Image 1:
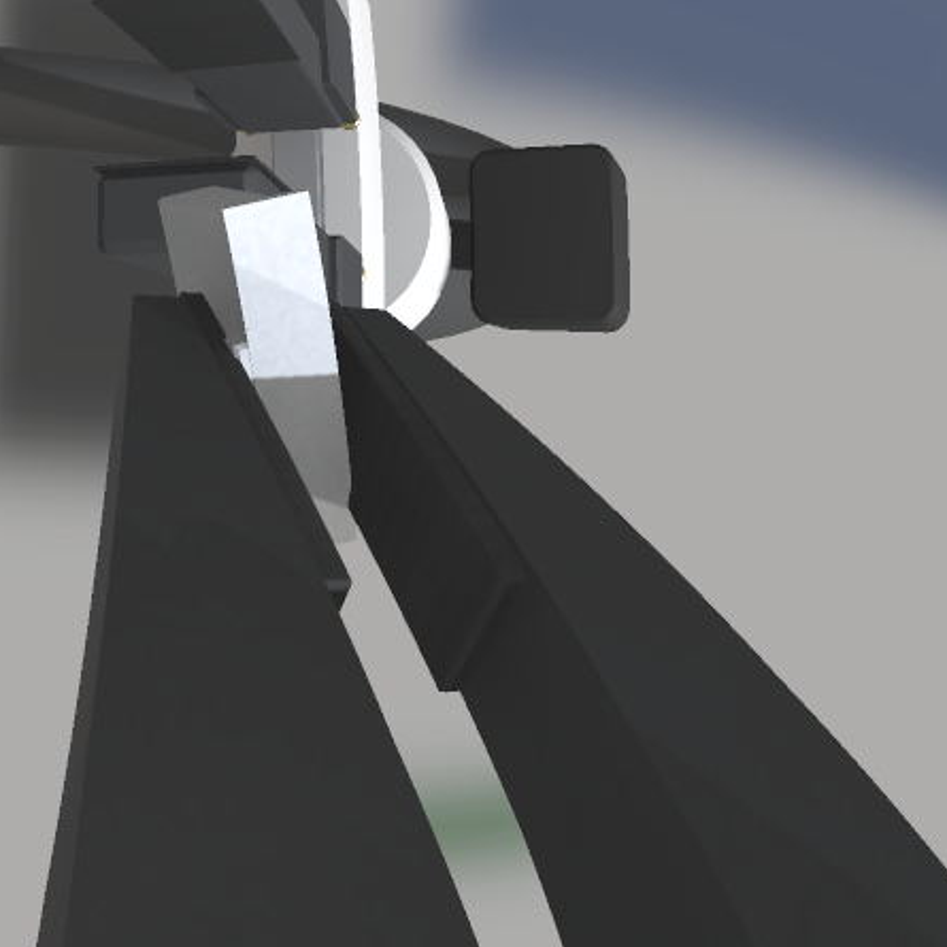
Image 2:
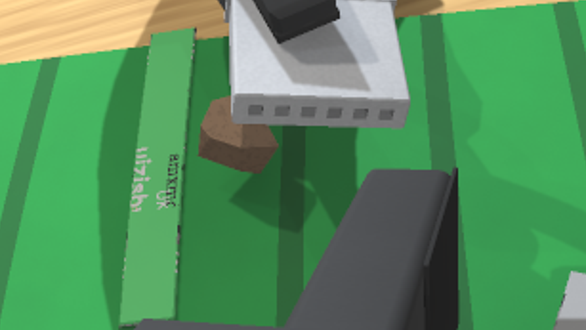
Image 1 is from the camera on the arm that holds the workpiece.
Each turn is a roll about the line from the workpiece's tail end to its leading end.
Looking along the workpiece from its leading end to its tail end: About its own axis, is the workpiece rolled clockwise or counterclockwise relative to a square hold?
clockwise
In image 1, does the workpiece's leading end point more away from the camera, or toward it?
away
